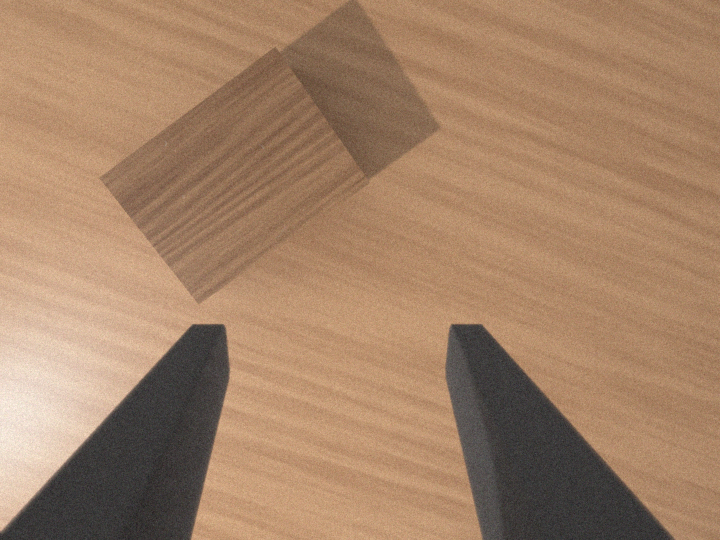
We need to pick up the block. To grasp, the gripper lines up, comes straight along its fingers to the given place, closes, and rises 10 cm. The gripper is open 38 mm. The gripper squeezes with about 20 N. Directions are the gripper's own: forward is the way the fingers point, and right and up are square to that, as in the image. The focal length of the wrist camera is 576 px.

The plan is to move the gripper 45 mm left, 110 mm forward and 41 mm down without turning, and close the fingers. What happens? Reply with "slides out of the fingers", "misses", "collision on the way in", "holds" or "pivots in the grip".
slides out of the fingers

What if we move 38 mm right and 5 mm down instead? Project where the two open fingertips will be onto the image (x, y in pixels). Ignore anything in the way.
(442, 372) and (651, 372)

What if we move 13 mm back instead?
(213, 395) and (460, 394)

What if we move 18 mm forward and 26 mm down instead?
(251, 405) and (423, 404)

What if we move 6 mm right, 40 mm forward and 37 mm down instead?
(289, 384) and (434, 383)

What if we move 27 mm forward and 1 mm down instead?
(250, 284) and (425, 284)

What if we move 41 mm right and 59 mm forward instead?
(419, 227) and (559, 228)
